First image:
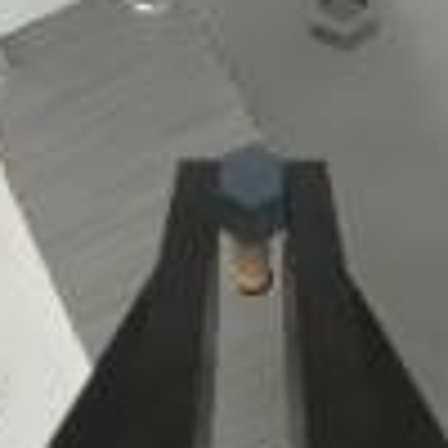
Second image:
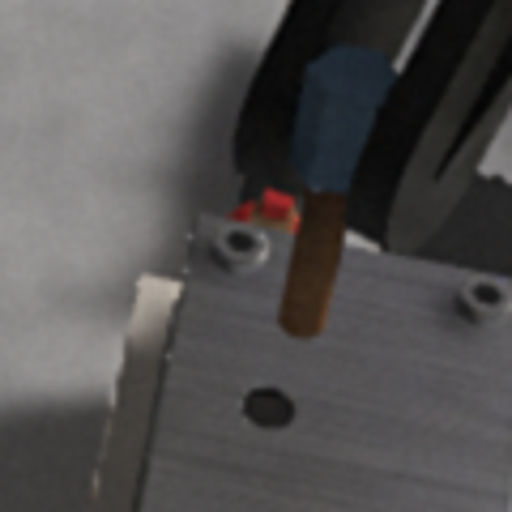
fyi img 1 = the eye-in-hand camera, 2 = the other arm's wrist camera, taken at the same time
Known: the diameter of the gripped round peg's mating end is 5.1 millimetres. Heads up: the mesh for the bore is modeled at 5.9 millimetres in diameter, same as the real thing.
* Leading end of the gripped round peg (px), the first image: [251, 272]
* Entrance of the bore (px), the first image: [253, 276]
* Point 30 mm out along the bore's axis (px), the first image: [237, 200]
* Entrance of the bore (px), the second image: [267, 407]
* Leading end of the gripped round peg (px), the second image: [301, 321]
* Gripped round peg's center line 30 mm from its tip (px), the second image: [348, 107]
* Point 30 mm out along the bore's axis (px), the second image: [328, 217]
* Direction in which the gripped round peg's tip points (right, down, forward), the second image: [-0.01, 0.65, 0.76]
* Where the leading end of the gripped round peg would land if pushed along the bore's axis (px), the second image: [279, 387]
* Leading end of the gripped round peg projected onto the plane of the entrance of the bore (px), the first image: [256, 297]

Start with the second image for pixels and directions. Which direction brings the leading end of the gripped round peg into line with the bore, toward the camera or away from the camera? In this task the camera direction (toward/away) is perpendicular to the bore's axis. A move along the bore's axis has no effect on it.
Toward

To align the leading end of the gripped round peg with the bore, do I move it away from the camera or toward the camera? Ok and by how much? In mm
Toward, 3.2 mm

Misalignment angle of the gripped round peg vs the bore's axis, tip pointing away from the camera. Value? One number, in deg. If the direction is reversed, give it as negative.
-2

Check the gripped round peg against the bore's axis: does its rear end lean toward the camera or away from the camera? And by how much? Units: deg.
Away, 2°

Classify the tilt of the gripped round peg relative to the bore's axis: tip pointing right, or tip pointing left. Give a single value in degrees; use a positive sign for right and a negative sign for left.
4

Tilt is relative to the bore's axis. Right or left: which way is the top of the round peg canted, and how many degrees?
Left, 4 degrees
